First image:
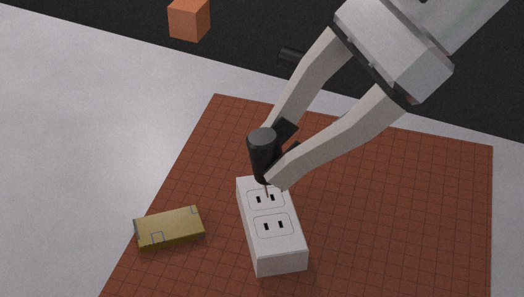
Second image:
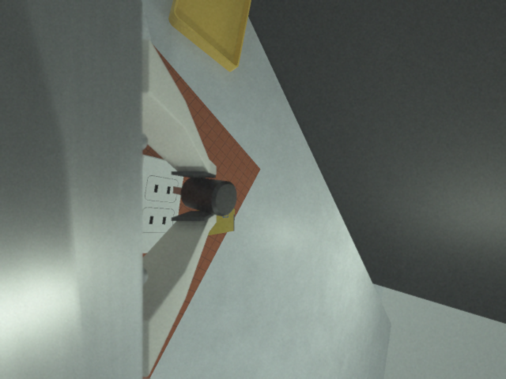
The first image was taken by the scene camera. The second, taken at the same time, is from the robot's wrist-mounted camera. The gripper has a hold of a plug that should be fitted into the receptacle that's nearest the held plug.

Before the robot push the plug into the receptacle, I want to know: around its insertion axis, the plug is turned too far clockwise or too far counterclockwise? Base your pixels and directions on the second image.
Too far counterclockwise
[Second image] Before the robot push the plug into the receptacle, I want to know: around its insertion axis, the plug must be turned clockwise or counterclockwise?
Clockwise
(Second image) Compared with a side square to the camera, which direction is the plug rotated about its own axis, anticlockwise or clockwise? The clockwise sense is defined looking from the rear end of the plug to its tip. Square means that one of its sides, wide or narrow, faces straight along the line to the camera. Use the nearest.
anticlockwise
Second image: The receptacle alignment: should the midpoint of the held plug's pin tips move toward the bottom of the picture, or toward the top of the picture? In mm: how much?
0 mm
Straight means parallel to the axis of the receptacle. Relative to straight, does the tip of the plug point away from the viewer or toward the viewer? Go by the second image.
toward
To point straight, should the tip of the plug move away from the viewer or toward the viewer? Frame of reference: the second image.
away
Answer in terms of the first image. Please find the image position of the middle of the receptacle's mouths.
[273, 225]
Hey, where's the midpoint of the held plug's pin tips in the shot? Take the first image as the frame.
[274, 193]
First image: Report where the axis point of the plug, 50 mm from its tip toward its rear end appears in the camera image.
[264, 145]
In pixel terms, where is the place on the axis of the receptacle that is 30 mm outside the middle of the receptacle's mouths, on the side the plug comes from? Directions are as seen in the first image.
[274, 201]
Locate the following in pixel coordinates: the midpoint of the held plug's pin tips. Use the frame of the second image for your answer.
[180, 189]
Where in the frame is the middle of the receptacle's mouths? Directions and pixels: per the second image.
[162, 189]
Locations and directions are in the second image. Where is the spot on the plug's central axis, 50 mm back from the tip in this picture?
[218, 197]
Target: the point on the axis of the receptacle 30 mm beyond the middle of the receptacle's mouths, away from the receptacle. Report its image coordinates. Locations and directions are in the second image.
[174, 189]
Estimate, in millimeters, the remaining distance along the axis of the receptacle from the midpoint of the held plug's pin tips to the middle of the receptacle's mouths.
40 mm
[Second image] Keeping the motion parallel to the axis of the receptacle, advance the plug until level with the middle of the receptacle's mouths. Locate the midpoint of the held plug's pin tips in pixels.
[163, 189]
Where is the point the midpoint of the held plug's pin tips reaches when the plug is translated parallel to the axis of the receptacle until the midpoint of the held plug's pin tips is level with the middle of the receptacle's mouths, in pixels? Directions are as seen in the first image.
[272, 225]
